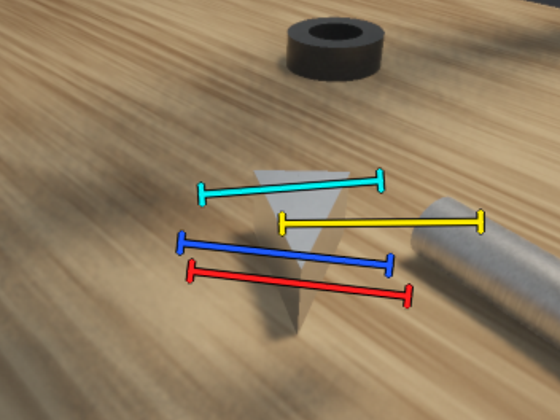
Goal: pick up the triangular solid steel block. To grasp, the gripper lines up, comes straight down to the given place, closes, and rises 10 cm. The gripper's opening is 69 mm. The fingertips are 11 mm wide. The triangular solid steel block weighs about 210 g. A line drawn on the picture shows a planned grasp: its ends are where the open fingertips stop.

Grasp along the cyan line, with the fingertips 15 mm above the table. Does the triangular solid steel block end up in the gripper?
No
